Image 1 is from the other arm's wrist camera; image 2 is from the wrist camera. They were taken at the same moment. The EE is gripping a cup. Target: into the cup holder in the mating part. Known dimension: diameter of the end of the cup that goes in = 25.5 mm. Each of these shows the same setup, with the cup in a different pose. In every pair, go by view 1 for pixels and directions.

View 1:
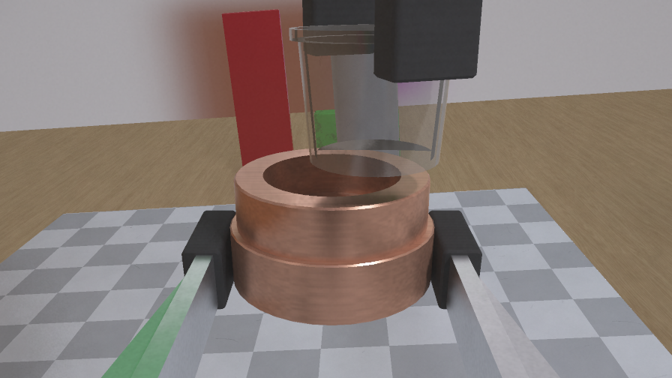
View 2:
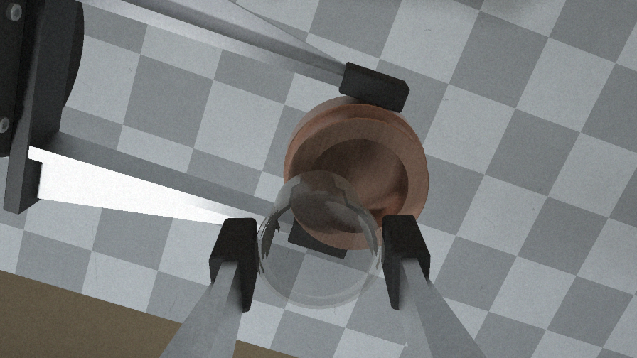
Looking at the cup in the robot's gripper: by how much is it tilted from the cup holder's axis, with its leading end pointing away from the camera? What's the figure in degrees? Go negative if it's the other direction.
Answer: -1
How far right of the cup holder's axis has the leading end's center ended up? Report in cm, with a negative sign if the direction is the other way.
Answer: 0.9
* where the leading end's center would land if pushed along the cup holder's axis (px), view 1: (373, 187)

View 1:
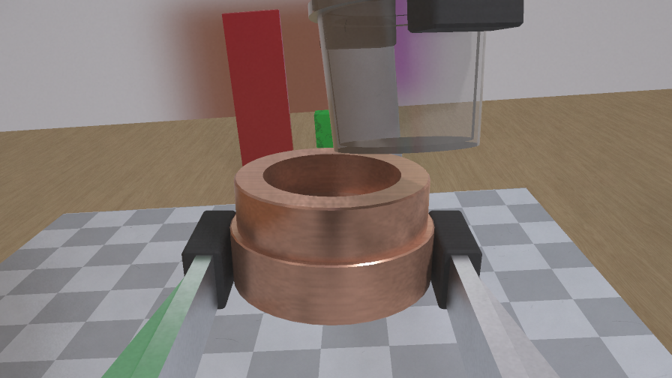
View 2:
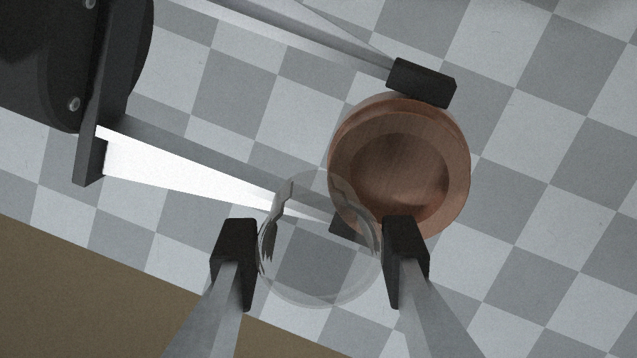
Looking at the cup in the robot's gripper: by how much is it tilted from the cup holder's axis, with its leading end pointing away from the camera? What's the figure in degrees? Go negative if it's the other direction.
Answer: -11
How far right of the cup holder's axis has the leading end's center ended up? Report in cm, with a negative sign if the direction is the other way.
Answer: 1.4
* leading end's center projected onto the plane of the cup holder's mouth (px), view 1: (403, 205)
